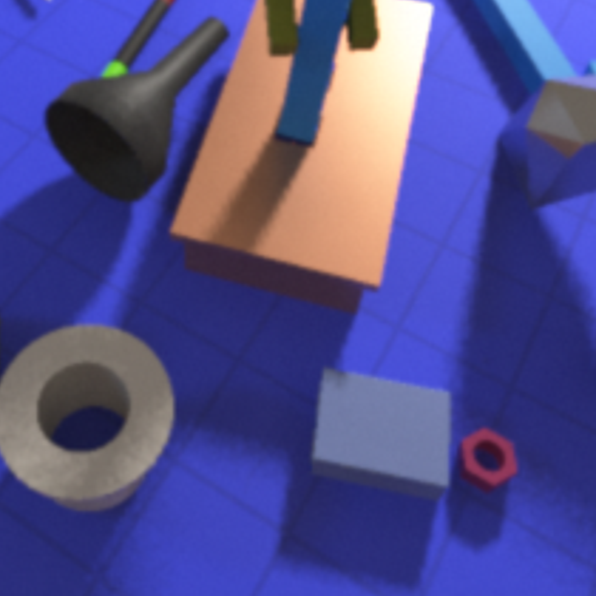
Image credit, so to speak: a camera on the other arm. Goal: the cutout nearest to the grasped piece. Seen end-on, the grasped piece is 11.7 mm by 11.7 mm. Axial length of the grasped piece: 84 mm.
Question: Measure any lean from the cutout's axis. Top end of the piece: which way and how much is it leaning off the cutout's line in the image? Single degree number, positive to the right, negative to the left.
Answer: 2.9°

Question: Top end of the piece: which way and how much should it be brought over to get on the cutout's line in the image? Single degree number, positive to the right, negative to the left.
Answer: -2.9°

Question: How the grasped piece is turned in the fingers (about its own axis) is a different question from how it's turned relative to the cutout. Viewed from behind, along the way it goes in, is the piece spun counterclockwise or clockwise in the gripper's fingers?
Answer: clockwise
